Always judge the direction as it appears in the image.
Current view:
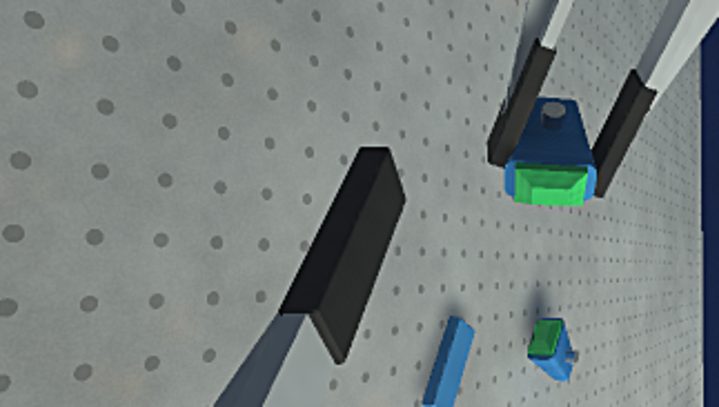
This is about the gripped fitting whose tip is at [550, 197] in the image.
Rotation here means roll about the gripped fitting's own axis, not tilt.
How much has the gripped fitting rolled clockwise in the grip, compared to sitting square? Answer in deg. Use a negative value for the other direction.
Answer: -19.8

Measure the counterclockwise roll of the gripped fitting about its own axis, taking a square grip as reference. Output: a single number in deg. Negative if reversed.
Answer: 19.8
